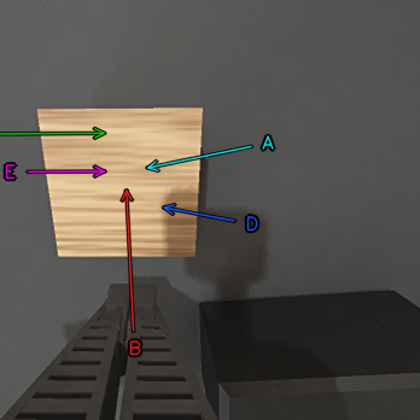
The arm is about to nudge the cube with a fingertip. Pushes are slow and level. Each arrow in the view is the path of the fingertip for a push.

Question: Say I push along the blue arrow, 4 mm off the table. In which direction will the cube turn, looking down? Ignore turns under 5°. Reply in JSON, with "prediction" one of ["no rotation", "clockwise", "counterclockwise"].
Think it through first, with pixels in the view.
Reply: The push goes from (234, 221) to (164, 207).
In the view, it goes mostly left.
The center of mass is at (130, 175). Projected to the push's height, it's at (134, 168).
The push's line passes below the center of mass.
Pushing left, below the center of mass, turns it clockwise.
Answer: {"prediction": "clockwise"}
